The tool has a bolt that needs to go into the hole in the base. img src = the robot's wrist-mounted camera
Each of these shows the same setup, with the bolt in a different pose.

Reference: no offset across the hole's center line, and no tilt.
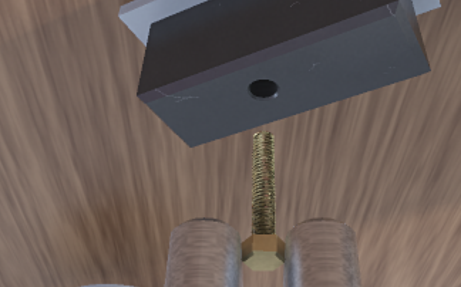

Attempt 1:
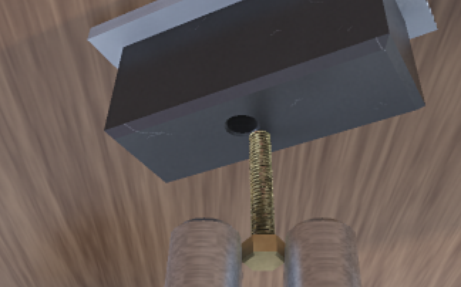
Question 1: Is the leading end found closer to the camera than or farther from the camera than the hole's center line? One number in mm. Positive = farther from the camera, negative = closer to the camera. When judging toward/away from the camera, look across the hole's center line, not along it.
2.6
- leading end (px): (259, 136)
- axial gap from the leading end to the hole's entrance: 0.2 mm

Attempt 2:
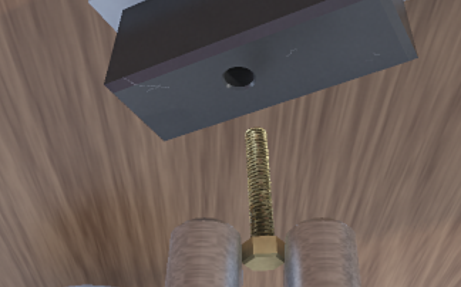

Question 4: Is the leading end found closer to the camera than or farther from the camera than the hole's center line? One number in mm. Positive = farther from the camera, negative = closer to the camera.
5.6
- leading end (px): (255, 132)
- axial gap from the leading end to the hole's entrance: 8.0 mm

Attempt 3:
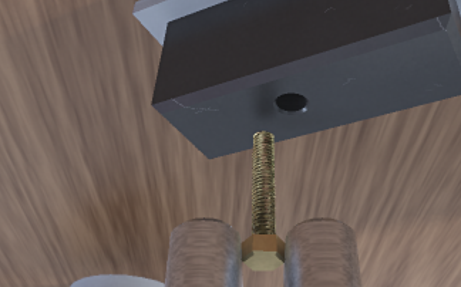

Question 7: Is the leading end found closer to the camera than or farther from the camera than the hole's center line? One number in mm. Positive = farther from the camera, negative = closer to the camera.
6.6
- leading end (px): (263, 137)
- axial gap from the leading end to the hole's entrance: 2.7 mm

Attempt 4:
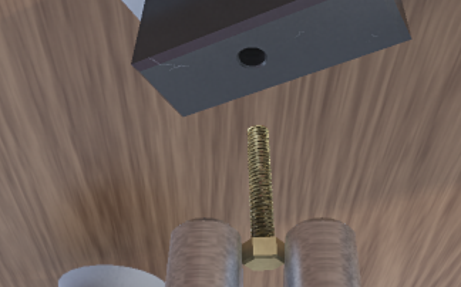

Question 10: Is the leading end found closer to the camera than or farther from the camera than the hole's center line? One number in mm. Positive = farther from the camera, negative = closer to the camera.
-1.9
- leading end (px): (257, 130)
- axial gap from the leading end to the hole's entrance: 20.0 mm

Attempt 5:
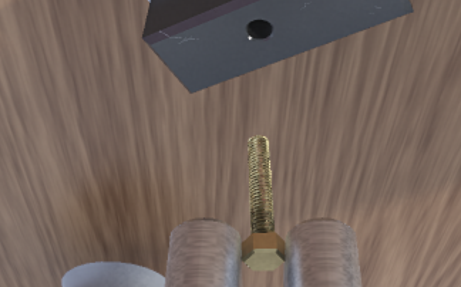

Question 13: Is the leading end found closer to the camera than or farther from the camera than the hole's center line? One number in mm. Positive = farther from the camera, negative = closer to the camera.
4.2
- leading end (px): (258, 141)
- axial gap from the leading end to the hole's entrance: 26.5 mm
